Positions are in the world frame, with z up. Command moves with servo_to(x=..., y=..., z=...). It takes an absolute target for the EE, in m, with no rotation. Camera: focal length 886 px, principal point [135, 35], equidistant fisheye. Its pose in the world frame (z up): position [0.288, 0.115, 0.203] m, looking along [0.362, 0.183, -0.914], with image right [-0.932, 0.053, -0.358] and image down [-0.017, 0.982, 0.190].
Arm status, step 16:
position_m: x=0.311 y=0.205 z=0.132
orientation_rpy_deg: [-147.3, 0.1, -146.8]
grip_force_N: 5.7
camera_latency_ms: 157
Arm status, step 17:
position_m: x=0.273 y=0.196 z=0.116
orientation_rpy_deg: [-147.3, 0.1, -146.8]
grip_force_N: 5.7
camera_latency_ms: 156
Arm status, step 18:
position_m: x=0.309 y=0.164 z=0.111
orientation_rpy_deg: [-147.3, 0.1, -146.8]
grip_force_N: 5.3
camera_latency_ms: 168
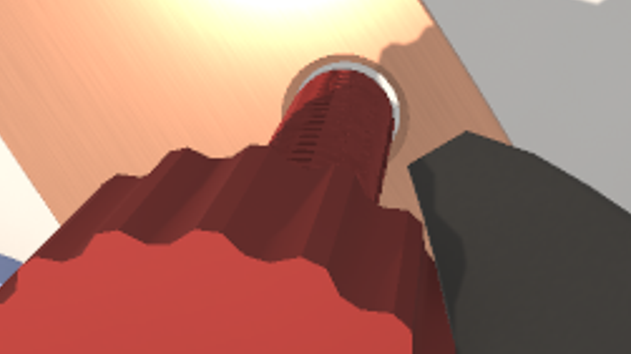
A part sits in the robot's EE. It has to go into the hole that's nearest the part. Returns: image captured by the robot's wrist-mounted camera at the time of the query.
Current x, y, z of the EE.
x=0.309 y=0.164 z=0.111
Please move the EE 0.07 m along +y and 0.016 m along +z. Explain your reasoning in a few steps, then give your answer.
Now at x=0.309 y=0.164 z=0.111
Move by x=0.000 y=0.070 z=0.016
x: 0.309 + 0.000 = 0.309
y: 0.164 + 0.070 = 0.234
z: 0.111 + 0.016 = 0.127
So: servo_to(x=0.309, y=0.234, z=0.127)
